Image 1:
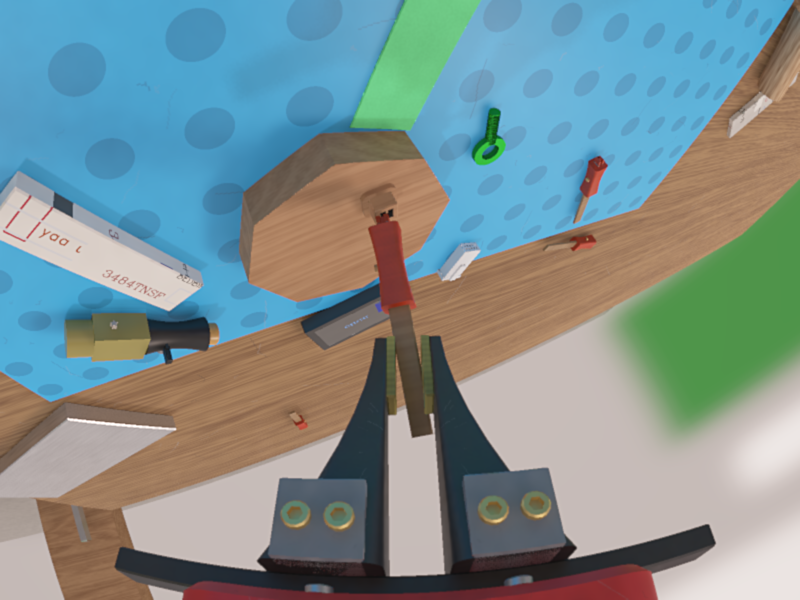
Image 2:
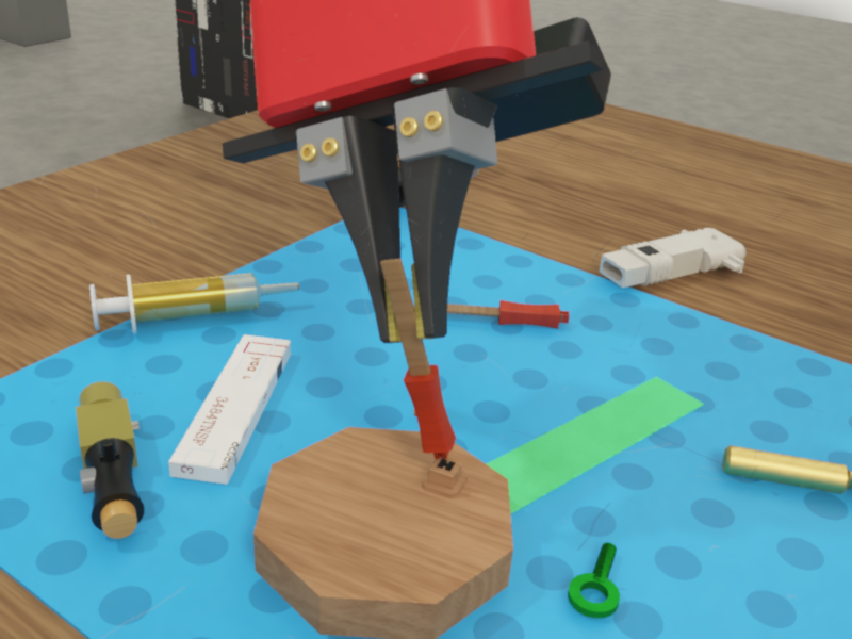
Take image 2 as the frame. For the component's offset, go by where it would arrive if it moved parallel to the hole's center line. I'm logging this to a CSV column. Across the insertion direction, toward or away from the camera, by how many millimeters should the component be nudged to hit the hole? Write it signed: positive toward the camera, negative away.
2.6
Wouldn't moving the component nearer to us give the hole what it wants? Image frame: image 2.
Yes
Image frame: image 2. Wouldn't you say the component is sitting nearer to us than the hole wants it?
No
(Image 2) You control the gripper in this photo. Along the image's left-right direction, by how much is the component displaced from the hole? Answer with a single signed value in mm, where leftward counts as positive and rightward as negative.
+1.4 mm
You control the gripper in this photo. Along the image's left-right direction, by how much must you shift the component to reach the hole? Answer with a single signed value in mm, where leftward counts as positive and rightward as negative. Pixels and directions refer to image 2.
-1.4 mm
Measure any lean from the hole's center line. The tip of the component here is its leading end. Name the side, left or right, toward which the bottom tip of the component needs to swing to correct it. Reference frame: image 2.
left
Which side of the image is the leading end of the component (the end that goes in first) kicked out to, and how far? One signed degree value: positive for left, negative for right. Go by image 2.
-16.0°
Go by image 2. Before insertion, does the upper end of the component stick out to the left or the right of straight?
left
